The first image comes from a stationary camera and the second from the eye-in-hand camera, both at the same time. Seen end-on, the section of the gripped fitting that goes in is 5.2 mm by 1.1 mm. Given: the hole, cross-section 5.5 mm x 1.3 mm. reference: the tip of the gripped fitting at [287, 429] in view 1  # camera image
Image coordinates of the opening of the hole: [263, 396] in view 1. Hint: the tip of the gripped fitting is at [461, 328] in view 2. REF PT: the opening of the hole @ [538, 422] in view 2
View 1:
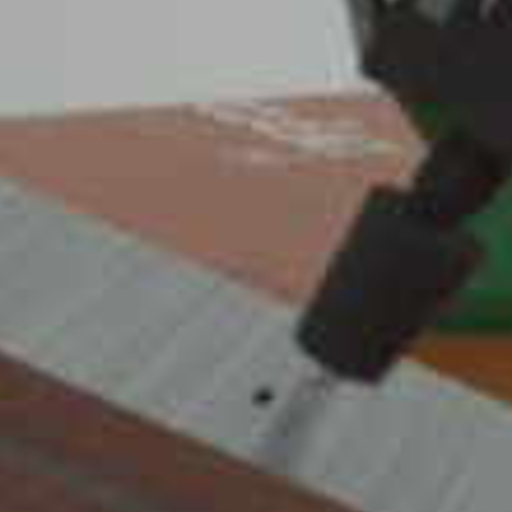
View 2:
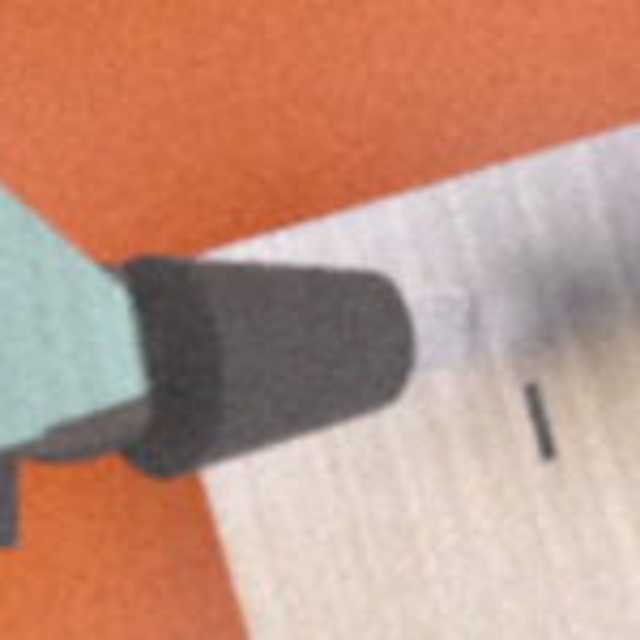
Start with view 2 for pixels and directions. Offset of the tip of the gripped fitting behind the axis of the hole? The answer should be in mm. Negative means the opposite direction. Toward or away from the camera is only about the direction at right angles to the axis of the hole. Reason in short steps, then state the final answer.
View 2: tip at [461, 328], hole at [538, 422]
View 1: tip at [287, 429], hole at [263, 396]
Let g be the gap along the axis, d the offset away from view 2's camera, and s the offset downward in view 2
s ≈ -7.2 mm
In view 2 it looks 2.8 mm out along the axis: 0.57 g + 0.82 d + 0.05 s = 2.8
In view 1 it looks -1.7 mm out along the axis: 0.96 g - 0.03 d + 0.29 s = -1.7
Solving: g = 0.5 mm, d = 3.5 mm
Answer: 3.5
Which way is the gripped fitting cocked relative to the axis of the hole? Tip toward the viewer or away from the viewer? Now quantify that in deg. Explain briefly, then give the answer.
If it were straight, the gripped fitting would be seen about 37° from end-on
It's seen about 46° from end-on
Its rear end leans 46 - 37 = 9° away from the viewer, so its tip points toward the viewer
Answer: 9 degrees toward
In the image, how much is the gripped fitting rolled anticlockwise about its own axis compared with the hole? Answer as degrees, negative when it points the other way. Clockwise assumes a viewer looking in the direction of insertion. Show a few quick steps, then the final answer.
Across its tip, its midline runs from [458, 367] to [463, 290]
Matched to the hole, that would run from [470, 366] to [451, 290]
So it's rolled about 22° clockwise
Answer: -22
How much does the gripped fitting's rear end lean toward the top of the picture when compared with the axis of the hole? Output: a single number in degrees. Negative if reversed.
2
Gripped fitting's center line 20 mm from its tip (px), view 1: [426, 226]
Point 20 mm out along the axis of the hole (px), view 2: [307, 492]
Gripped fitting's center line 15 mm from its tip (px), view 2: [249, 356]
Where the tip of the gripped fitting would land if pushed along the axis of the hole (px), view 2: [466, 328]
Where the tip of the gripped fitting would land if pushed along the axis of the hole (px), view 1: [284, 435]
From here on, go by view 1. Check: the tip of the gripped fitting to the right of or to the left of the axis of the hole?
Right
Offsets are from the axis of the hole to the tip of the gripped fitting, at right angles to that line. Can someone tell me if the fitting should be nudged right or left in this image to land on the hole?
It should be nudged left.
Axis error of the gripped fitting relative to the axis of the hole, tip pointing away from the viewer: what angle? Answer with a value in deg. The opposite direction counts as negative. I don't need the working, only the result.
3
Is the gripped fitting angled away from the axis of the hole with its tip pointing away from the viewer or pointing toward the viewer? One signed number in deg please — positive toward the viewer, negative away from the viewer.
-3
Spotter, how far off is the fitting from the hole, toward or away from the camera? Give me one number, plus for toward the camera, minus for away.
+7.5 mm
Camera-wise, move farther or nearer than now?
Farther
